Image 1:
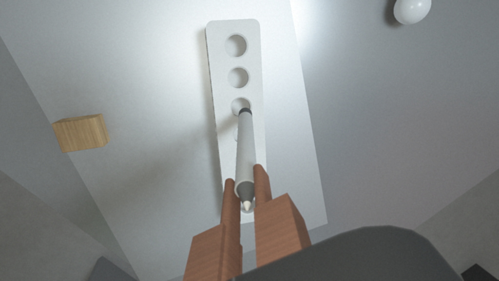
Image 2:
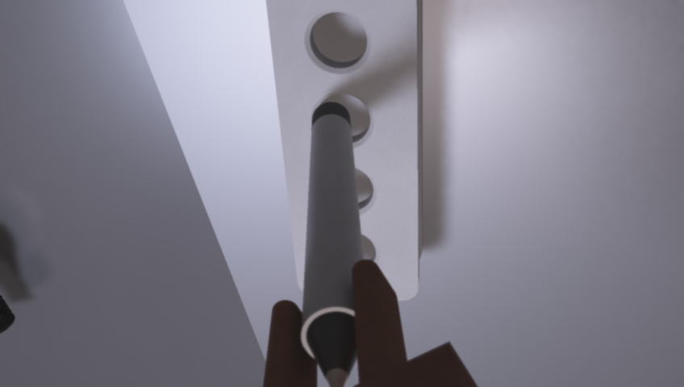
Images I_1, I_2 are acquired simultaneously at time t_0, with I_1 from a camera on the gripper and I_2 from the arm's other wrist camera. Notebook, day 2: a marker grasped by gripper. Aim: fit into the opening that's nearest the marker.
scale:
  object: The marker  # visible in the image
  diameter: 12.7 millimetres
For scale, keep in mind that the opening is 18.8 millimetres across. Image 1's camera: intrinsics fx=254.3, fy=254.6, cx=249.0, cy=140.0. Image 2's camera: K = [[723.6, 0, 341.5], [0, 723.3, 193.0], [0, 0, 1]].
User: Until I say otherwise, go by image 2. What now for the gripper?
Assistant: Swing the marker's rear end 7.4° left and 9.0° away from the camera, pivoting on its leading end. Shift the marker 0.38 cm right and 0.30 cm away from the camera. Then guide it straight in.
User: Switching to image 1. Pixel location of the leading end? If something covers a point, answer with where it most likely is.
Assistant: (245,113)
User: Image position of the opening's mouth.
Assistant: (241,107)
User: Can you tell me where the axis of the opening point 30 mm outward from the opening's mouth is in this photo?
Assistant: (246,115)
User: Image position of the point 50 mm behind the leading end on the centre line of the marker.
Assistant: (245,135)
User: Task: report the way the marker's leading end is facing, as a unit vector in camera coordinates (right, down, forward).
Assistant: [-0.02, -0.43, 0.90]
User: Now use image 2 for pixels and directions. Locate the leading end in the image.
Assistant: (331,119)
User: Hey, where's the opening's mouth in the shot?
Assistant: (342,121)
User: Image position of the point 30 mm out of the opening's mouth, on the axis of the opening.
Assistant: (327,163)
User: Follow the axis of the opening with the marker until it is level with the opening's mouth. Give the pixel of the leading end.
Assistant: (334,109)
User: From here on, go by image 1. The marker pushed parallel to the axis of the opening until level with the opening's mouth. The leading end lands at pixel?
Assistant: (243,111)
